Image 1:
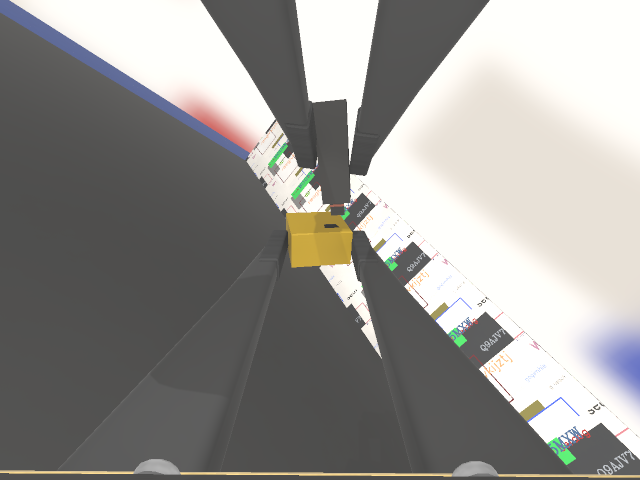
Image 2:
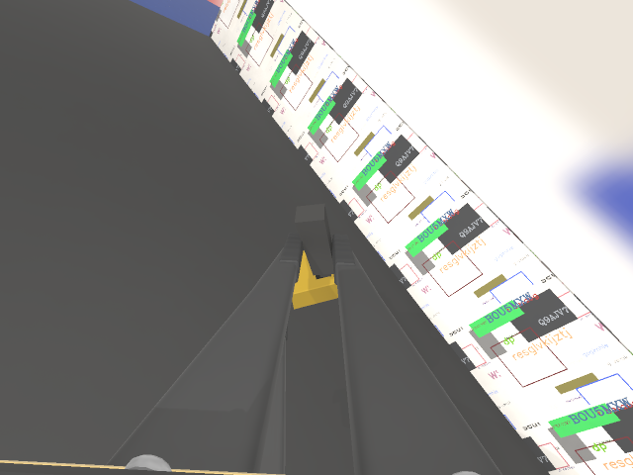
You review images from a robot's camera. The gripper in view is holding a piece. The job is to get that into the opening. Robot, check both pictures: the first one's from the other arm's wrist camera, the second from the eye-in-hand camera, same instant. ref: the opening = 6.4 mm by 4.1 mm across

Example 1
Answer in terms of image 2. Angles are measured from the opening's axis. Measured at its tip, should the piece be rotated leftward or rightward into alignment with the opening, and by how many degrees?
Leftward, 7.1°
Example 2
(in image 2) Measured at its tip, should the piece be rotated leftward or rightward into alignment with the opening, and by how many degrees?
Leftward, 7.1°
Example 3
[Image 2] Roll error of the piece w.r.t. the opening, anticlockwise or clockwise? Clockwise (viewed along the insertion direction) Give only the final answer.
clockwise
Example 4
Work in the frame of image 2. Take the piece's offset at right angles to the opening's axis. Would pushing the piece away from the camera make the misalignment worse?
No
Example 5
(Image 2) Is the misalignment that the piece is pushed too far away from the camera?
No
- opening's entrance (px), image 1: (330,225)
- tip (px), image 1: (338,213)
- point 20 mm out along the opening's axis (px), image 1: (332,182)
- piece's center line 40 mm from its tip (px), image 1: (330,114)
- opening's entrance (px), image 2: (321,274)
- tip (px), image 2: (326,274)
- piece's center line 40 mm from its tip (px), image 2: (312,220)
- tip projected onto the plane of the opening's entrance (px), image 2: (326,282)
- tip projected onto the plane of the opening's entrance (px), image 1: (337,230)
